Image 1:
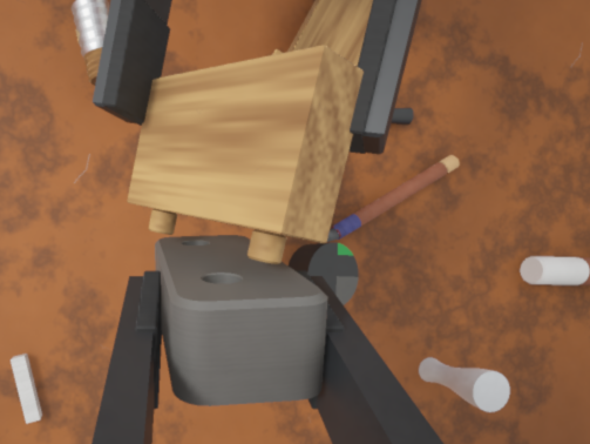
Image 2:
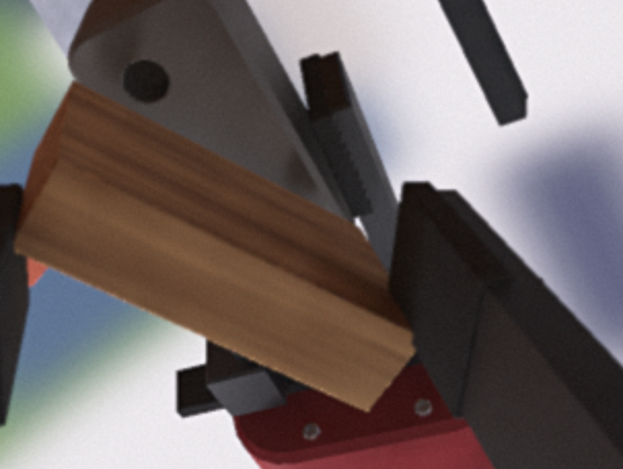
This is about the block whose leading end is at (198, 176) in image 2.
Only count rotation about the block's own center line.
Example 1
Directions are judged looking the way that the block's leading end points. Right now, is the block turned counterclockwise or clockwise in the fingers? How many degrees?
clockwise, 29°
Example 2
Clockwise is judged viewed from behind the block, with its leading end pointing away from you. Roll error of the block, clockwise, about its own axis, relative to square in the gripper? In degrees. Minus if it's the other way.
29
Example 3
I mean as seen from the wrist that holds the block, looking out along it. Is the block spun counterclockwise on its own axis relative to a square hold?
no
